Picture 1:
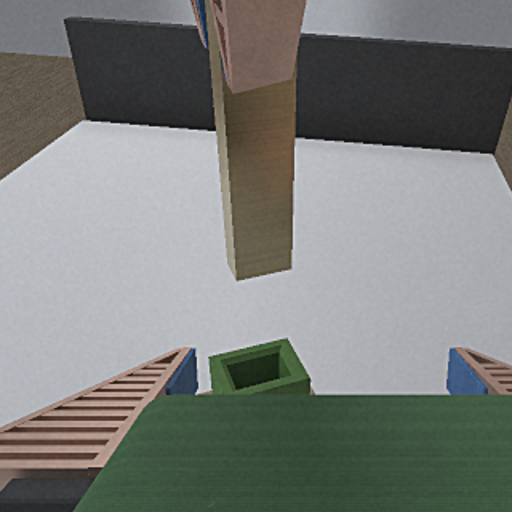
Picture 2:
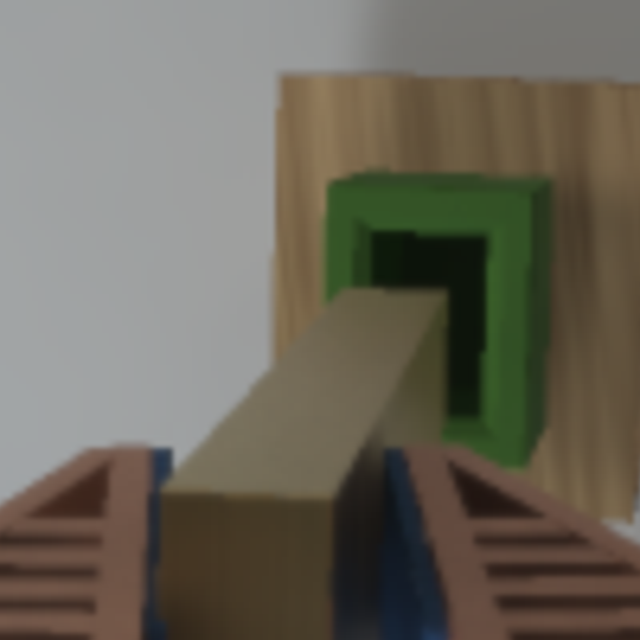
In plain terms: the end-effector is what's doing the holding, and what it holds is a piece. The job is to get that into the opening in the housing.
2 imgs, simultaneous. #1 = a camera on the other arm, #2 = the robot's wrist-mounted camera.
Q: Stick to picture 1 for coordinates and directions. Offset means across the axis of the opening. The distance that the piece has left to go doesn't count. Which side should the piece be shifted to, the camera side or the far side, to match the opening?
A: The far side, 2.3 mm.

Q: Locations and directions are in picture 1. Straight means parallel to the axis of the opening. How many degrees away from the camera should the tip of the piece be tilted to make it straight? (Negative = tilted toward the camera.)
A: -2.9°

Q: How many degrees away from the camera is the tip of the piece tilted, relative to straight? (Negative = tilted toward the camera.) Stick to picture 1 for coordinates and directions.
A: 2.9°
